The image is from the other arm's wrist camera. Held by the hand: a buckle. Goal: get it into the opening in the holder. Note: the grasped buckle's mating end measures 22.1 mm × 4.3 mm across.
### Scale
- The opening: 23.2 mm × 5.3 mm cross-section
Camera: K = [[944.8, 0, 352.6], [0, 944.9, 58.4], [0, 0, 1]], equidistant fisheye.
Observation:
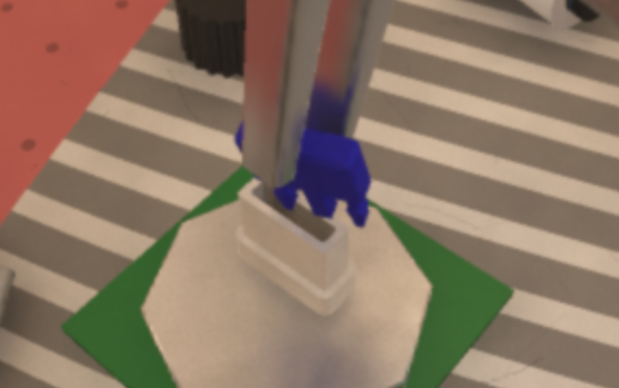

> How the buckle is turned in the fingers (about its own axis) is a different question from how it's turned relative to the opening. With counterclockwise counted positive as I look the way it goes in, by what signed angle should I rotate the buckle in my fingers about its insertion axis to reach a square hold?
-21°

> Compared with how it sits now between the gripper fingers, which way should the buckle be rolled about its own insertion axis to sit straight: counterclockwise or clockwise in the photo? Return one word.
clockwise

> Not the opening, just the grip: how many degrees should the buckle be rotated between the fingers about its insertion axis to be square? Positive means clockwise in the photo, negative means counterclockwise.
21°

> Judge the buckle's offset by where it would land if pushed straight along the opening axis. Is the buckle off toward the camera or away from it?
toward

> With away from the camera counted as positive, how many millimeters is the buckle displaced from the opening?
-3.3 mm

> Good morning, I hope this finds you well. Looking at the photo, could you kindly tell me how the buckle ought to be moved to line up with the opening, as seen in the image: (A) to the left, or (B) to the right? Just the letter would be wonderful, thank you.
A

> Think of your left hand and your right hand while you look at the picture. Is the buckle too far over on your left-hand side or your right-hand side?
It's too far over on the right-hand side.

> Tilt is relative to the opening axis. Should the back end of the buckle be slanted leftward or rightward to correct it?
It should be slanted rightward.

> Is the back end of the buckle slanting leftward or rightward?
It slants leftward.

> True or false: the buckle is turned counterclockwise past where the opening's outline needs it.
True

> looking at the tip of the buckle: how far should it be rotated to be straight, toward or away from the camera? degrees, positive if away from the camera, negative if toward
-11°

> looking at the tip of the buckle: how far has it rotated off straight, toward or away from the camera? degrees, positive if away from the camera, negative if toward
+11°
